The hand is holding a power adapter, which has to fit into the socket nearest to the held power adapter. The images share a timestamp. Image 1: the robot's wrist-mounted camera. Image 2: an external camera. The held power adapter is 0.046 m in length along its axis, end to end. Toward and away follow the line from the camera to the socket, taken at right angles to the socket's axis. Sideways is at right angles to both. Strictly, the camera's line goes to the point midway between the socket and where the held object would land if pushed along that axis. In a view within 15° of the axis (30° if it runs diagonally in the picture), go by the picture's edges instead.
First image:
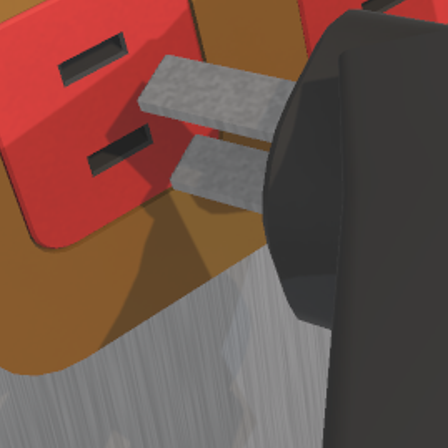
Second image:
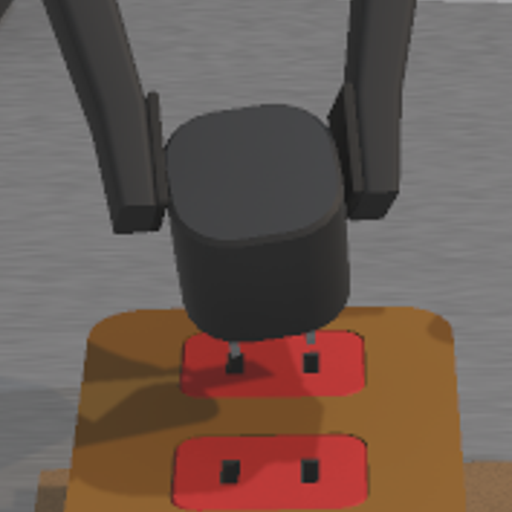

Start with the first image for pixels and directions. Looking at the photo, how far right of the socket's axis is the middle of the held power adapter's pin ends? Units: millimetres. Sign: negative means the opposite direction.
3.2

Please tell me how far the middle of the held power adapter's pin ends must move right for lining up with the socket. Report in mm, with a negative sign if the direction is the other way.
-3.2

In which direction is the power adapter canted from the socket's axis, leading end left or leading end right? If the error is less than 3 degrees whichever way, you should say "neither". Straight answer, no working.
Left

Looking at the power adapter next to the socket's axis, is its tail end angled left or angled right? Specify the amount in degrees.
27 degrees right

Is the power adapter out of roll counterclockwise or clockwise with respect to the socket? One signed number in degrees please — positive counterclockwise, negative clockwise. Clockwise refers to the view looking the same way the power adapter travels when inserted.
8
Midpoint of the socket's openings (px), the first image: [107, 105]
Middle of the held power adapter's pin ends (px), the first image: [166, 122]
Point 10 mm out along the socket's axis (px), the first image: [153, 153]
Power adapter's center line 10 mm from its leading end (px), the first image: [253, 143]
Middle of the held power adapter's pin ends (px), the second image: [270, 336]
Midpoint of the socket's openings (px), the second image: [273, 363]
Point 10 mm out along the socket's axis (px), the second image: [270, 309]
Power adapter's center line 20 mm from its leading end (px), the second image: [262, 267]
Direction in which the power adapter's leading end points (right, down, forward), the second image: [-0.05, 0.47, 0.88]
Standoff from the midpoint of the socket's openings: 6.8 mm
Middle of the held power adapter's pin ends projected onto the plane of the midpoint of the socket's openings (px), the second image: [272, 372]
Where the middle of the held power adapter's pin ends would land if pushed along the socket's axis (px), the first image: [135, 91]
